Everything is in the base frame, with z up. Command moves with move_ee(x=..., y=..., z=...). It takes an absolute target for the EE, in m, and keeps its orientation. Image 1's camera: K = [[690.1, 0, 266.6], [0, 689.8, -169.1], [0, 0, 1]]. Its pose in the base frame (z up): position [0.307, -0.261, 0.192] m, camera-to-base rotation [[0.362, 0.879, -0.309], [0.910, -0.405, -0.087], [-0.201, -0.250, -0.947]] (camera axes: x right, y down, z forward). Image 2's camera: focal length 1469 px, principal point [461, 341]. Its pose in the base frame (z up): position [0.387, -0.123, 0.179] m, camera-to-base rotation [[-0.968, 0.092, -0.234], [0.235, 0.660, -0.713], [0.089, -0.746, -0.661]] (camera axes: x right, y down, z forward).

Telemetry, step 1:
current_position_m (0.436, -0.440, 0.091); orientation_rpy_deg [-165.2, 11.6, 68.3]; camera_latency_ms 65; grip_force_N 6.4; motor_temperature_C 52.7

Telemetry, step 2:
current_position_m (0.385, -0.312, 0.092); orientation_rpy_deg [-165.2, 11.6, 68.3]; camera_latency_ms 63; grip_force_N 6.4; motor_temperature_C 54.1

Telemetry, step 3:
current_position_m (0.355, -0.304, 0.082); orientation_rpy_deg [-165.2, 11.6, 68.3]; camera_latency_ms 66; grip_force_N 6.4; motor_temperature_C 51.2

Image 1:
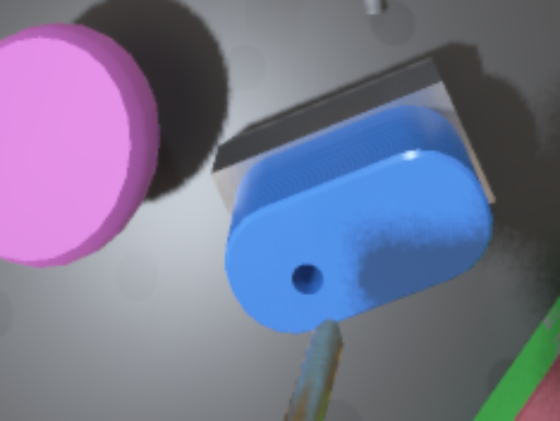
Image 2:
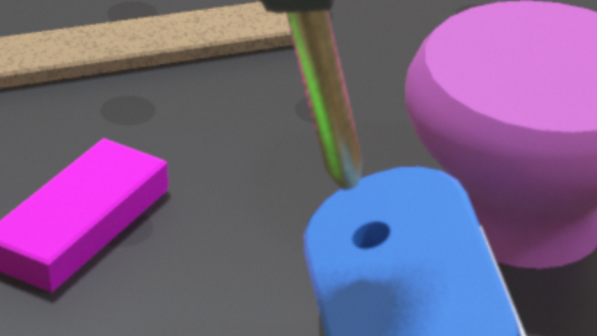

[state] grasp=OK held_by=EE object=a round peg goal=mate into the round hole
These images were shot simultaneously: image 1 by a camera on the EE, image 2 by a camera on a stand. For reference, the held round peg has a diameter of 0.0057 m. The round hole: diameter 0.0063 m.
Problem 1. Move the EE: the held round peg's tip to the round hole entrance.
move_ee(x=0.350, y=-0.309, z=0.069)
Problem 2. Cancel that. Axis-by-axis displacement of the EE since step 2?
(-0.030, 0.008, -0.010)
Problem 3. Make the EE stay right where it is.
move_ee(x=0.355, y=-0.304, z=0.082)
